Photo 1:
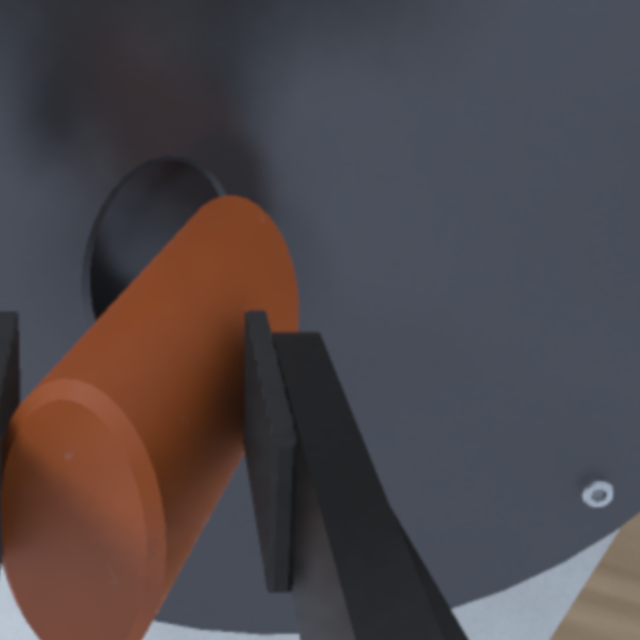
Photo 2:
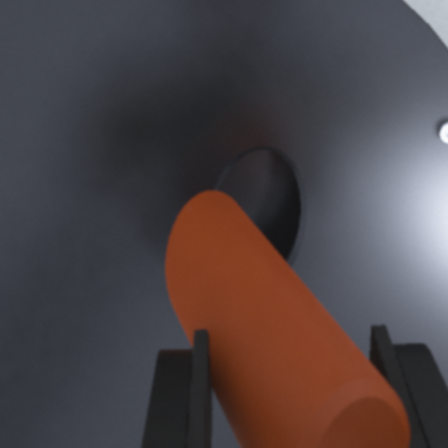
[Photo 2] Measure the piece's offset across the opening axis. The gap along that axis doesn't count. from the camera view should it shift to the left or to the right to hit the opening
to the right

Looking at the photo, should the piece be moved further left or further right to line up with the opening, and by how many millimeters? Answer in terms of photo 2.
Further right, 8.8 mm

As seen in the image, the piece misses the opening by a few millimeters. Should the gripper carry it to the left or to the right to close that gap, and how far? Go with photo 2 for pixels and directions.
To the right, 8.8 mm

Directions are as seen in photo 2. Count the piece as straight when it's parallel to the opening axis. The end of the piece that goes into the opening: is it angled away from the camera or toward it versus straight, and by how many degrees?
Toward the camera, 4°

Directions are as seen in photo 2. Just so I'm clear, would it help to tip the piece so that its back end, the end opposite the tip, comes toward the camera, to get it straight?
Yes

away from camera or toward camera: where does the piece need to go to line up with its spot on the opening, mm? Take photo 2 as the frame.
toward camera, 1.3 mm

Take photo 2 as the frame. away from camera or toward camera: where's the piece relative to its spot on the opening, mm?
away from camera, 1.3 mm

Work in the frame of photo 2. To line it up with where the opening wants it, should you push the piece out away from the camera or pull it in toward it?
Pull in

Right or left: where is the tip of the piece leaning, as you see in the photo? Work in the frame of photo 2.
left

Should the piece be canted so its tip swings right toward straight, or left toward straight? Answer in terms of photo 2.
Right

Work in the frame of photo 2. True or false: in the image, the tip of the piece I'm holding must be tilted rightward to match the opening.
True

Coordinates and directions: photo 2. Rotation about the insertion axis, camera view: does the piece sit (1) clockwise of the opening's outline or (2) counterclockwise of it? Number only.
2
